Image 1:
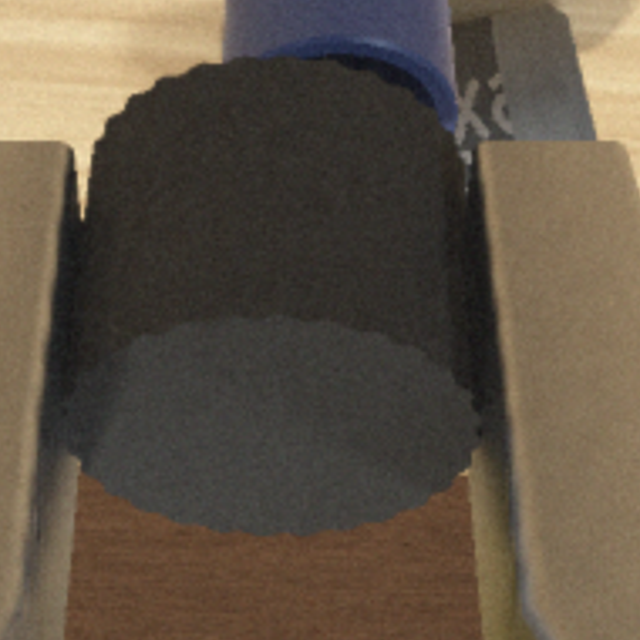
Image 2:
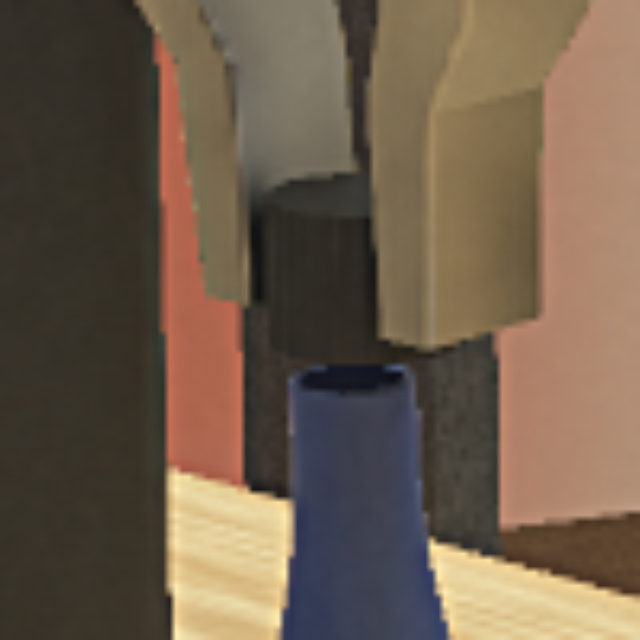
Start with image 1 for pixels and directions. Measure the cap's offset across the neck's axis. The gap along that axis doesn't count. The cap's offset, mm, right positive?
-3 mm
